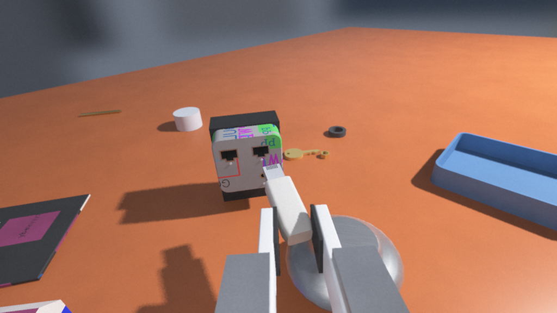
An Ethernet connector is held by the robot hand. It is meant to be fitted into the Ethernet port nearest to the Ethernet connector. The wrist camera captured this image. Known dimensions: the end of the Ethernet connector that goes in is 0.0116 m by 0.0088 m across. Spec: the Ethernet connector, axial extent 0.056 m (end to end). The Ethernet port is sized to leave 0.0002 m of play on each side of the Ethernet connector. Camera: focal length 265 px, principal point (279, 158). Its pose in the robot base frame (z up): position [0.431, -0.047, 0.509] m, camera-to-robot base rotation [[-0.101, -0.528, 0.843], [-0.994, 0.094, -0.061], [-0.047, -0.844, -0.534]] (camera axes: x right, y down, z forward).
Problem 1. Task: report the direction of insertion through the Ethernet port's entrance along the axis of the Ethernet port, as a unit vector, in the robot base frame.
[1.00, 0.06, 0.00]
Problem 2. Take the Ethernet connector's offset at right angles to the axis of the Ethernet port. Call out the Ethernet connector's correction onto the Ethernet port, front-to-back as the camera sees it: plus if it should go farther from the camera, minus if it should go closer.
+2.8 mm
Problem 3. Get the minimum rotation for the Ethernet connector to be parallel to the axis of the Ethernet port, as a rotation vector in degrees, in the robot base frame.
[-1, 10, -8]
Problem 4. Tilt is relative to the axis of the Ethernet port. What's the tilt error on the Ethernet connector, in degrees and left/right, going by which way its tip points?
6.5° left
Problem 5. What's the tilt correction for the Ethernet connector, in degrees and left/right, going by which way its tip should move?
6.5° right
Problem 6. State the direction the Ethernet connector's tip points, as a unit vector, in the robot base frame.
[0.96, 0.20, 0.18]
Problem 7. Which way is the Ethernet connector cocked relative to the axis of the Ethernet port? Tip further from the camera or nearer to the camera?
nearer
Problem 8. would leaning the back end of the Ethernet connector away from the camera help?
no
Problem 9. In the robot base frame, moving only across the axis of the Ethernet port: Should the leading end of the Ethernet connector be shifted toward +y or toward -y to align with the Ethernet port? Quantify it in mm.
+y, 4.0 mm
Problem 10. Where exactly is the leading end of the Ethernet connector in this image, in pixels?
(271, 168)
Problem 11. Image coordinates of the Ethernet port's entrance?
(260, 150)
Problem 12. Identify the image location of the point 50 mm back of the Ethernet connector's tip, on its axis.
(296, 229)
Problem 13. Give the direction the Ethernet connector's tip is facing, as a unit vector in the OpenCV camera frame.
[-0.30, -0.64, 0.70]
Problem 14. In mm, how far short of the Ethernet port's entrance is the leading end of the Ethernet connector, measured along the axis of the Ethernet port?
31.5 mm
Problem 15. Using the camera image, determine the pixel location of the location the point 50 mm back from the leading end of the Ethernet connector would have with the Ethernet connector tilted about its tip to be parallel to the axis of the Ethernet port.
(284, 220)
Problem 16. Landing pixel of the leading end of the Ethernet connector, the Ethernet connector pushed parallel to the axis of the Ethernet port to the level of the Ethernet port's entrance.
(265, 146)
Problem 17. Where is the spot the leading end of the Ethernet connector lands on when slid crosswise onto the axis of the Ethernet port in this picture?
(265, 173)
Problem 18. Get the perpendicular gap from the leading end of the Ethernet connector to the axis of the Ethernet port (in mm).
5.1 mm
